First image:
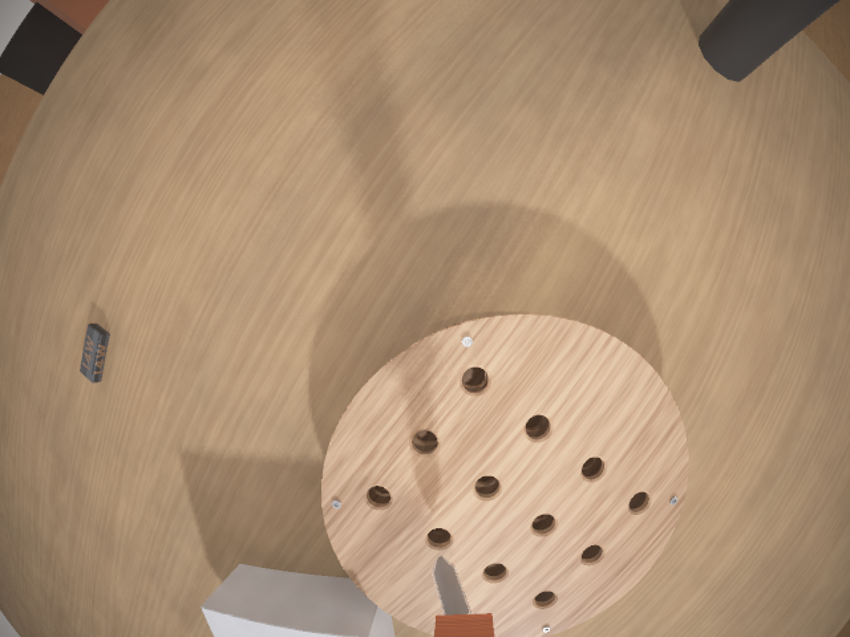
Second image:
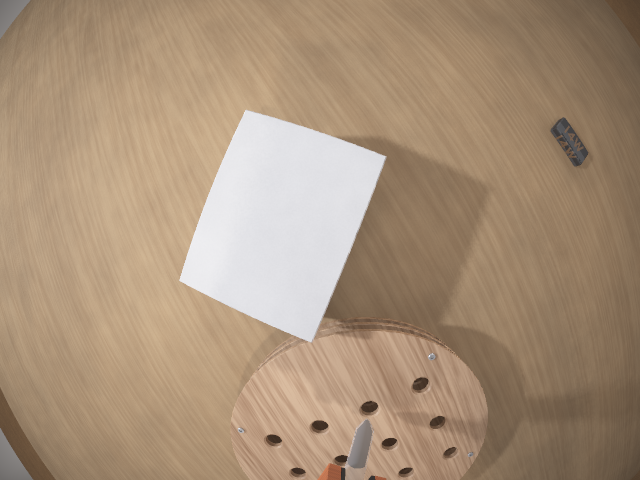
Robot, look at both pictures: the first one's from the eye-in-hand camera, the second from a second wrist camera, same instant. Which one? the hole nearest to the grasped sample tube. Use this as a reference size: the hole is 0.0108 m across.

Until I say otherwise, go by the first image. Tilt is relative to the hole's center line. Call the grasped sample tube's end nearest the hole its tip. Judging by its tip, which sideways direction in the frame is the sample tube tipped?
Left

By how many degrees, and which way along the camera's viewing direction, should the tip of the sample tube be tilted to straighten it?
6° away from the camera

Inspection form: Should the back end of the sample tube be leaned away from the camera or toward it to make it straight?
The back end should be leaned 6° toward the camera.

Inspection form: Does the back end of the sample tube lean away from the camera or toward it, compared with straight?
The back end leans 6° away from the camera.

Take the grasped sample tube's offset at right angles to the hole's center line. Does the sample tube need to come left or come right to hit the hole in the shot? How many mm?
Left, 1.0 mm

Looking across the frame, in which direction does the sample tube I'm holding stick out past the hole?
To the right.

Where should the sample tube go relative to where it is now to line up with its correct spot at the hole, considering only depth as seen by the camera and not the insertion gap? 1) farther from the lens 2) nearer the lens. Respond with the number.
2

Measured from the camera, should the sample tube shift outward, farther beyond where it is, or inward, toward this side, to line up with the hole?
Inward
